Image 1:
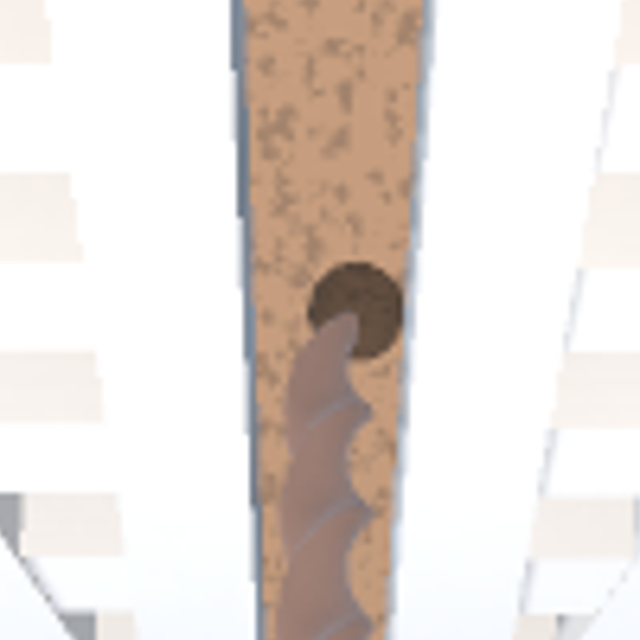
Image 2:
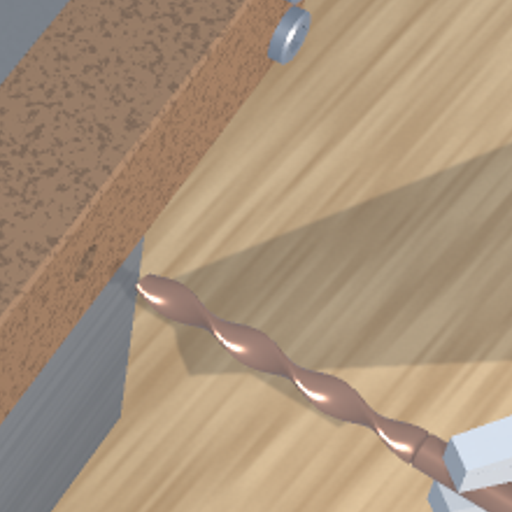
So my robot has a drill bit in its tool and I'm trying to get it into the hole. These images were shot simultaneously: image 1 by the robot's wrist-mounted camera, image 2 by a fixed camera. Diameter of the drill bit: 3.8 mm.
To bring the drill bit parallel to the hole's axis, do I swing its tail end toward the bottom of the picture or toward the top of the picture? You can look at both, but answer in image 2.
Up

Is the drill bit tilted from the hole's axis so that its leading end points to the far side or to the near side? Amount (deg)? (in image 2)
Near side, 1.3°
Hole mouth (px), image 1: [356, 312]
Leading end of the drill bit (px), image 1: [328, 348]
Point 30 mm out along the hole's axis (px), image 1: [318, 591]
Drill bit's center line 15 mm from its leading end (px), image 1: [326, 498]
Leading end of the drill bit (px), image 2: [143, 281]
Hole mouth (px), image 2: [85, 263]
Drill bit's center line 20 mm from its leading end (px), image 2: [309, 382]
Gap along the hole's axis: 6.5 mm
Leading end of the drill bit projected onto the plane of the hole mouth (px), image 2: [89, 253]
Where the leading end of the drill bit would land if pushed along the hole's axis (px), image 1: [336, 297]
